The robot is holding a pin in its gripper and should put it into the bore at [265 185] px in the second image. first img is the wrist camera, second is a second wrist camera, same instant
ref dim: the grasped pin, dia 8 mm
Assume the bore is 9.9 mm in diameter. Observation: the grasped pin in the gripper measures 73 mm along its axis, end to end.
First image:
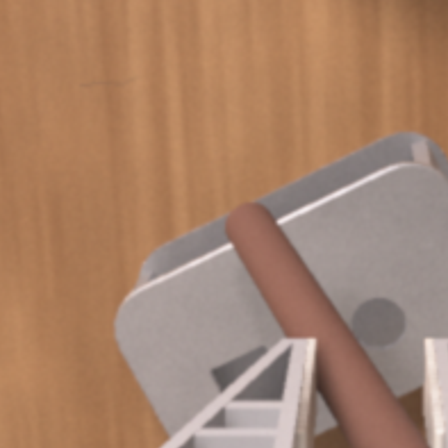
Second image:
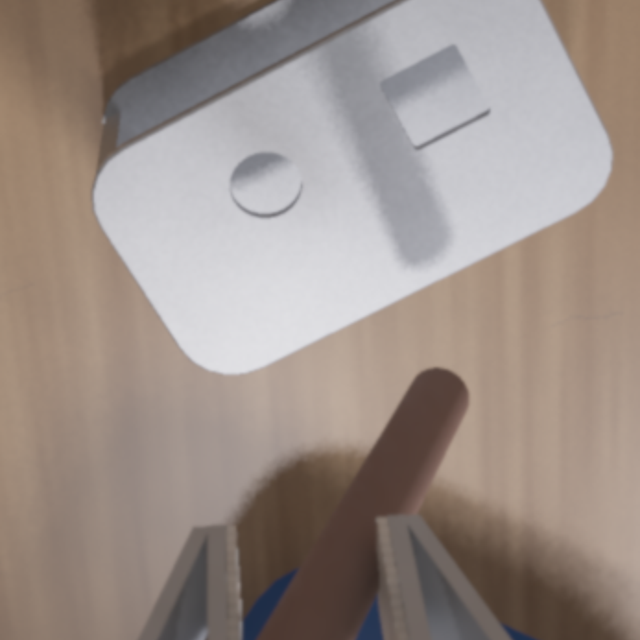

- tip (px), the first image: (249, 225)
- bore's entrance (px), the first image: (379, 324)
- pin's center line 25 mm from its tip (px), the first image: (292, 293)
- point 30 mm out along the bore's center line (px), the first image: (380, 388)
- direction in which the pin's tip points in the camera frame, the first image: [-0.33, -0.36, 0.87]
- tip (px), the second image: (439, 396)
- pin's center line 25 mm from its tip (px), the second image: (395, 476)
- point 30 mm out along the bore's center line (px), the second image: (274, 288)
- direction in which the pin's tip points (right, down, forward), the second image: [0.30, -0.21, 0.93]
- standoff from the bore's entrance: 18.1 mm
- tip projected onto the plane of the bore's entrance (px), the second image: (421, 328)
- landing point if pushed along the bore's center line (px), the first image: (258, 197)
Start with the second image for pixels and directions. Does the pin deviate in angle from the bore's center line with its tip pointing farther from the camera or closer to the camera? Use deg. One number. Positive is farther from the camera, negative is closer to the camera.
+12.6
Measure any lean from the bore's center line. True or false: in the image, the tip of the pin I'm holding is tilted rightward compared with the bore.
True
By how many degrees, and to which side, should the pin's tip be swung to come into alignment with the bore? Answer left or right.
17.8 degrees, left
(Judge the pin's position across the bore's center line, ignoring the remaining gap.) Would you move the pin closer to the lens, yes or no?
Yes
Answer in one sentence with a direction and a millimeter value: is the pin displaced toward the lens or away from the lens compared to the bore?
It is displaced 26.1 mm away from the lens.
